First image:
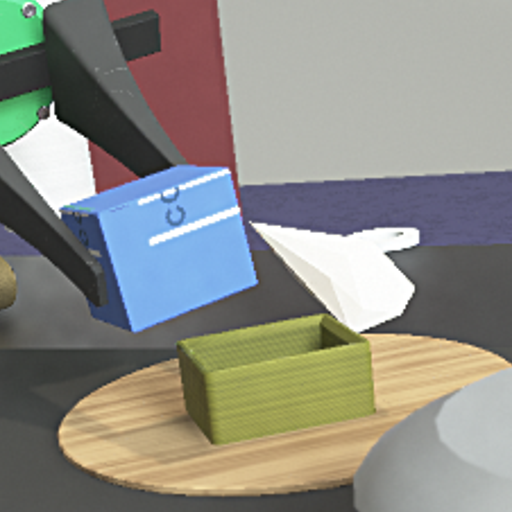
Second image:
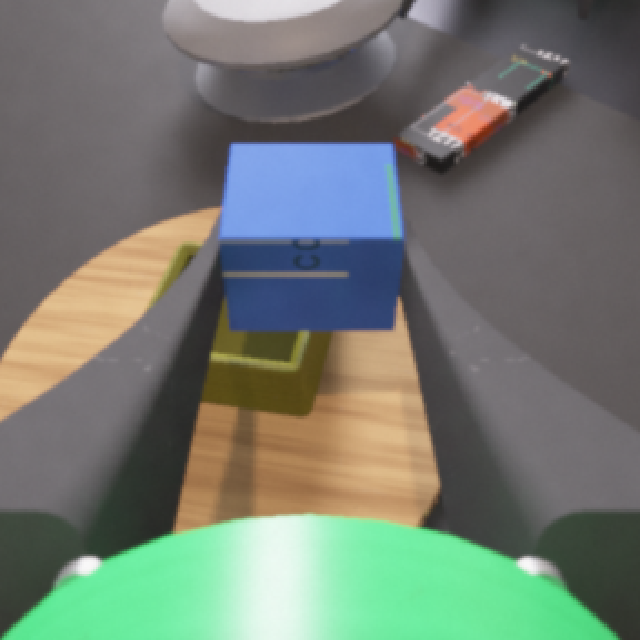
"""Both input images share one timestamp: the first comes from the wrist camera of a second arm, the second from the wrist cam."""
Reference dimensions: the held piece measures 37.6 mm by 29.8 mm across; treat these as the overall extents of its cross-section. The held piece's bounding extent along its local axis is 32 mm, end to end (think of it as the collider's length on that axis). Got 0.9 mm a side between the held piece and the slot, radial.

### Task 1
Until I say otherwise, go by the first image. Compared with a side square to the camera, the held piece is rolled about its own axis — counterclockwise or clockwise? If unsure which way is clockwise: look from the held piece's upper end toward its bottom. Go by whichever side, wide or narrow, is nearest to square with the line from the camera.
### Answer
counterclockwise
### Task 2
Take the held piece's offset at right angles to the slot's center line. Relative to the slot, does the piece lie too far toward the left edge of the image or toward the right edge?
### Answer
It lies too far toward the left edge.
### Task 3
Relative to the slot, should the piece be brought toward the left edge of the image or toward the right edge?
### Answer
It should be brought toward the right edge.
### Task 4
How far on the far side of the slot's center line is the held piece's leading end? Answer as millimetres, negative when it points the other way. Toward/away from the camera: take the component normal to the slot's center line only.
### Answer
-2
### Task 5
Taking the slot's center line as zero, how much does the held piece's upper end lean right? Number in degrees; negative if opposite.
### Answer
-8
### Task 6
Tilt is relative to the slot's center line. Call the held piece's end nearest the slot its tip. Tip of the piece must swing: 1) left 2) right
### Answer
1
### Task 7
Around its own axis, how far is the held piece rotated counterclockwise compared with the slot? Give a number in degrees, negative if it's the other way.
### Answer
+14
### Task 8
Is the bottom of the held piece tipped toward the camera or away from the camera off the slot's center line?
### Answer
away
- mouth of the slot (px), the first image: (269, 341)
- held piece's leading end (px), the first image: (173, 302)
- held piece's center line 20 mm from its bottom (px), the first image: (153, 231)
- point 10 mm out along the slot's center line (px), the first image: (265, 306)
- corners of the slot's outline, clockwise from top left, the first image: (188, 341), (319, 317), (355, 341), (213, 367)
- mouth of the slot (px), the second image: (233, 299)
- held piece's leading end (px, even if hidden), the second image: (312, 281)
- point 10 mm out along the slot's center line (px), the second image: (225, 275)
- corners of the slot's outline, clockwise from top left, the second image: (186, 249), (317, 262), (288, 358), (143, 339)
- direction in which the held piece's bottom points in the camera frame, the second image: [0.00, 0.76, 0.65]
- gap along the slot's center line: 15 mm
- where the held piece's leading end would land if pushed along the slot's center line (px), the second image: (319, 319)
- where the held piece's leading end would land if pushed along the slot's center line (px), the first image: (180, 354)
